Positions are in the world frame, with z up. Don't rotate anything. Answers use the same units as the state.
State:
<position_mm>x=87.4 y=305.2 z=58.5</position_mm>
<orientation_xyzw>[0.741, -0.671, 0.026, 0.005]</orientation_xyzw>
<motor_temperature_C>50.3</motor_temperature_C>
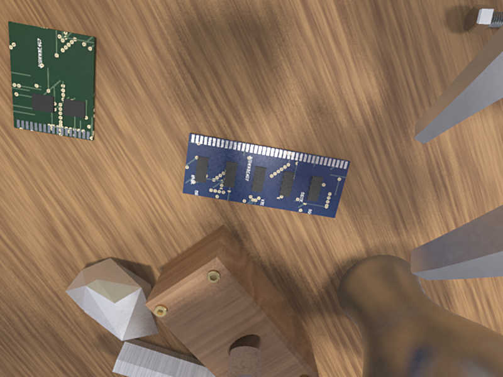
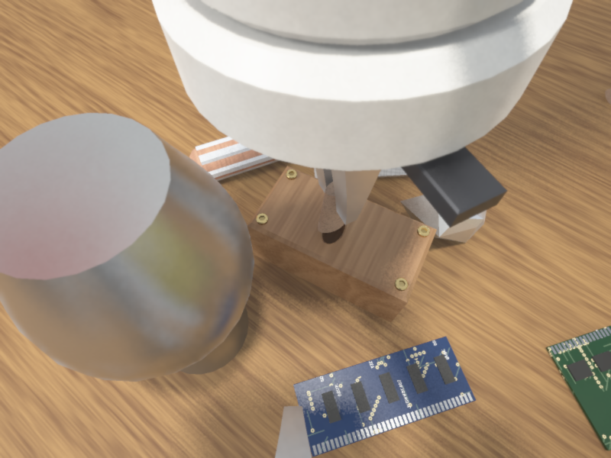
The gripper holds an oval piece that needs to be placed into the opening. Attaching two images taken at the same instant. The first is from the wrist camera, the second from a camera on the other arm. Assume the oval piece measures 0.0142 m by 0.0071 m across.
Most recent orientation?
[0.741, -0.671, 0.026, 0.005]
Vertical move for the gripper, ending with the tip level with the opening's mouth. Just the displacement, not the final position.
x=0.0 y=0.0 z=-2.2
